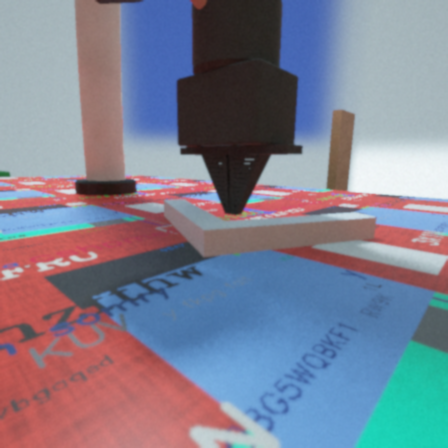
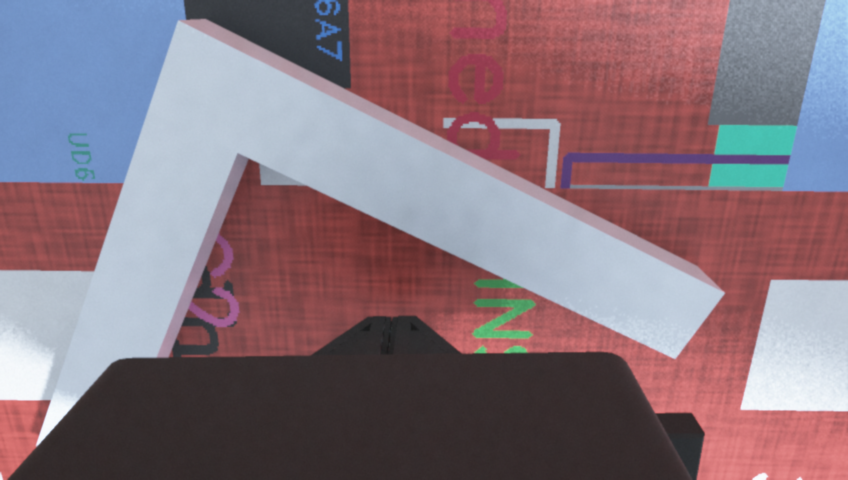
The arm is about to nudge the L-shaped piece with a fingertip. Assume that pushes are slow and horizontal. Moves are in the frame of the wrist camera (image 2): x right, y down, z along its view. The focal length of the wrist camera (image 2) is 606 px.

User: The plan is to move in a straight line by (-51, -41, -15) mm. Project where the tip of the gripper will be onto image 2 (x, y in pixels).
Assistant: (147, 144)

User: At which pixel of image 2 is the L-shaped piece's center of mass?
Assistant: (303, 252)

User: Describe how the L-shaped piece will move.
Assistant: It slides along with almost no turn.

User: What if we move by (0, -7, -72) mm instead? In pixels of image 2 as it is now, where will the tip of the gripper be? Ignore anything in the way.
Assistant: (360, 356)
